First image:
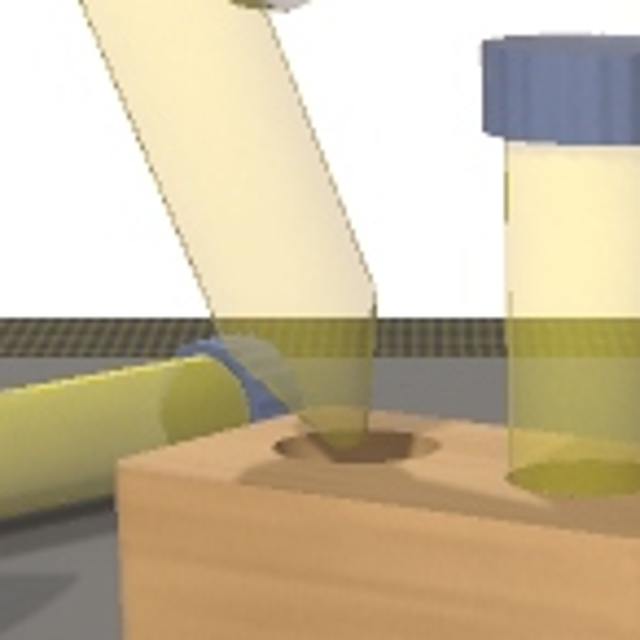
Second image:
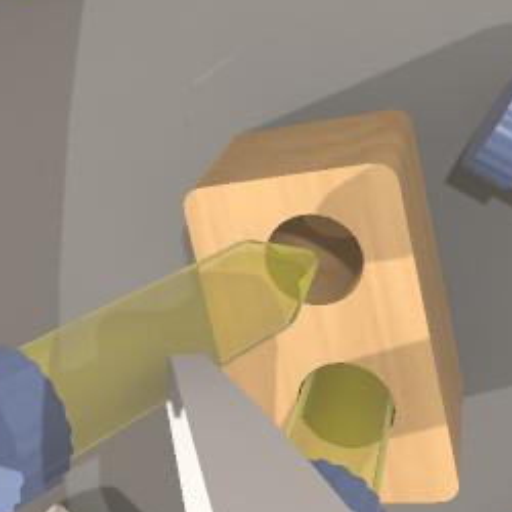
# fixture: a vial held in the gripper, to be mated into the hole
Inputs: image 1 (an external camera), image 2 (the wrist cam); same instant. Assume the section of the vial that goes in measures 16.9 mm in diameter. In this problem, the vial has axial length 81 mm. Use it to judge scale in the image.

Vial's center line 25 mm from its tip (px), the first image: (267, 235)
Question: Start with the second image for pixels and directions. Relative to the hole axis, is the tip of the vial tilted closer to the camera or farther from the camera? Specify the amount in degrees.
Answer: 8 degrees closer
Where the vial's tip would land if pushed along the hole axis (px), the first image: (349, 447)
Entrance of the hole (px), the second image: (313, 260)
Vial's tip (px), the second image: (308, 260)
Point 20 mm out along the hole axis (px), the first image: (352, 261)
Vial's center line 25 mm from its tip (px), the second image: (224, 305)
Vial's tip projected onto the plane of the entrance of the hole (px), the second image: (308, 258)
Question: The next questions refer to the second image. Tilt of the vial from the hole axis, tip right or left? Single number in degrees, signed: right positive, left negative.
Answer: 23
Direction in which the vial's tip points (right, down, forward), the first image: [0.21, 0.79, 0.58]
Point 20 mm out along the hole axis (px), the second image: (296, 304)
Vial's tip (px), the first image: (349, 437)
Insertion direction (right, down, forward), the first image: [-0.03, 0.96, 0.27]
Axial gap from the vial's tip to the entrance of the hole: 1.0 mm
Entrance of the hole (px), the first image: (357, 446)
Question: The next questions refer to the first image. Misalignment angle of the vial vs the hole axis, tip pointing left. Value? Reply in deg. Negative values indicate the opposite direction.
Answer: -18
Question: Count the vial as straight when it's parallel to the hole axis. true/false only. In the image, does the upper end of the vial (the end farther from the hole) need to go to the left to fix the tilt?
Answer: false
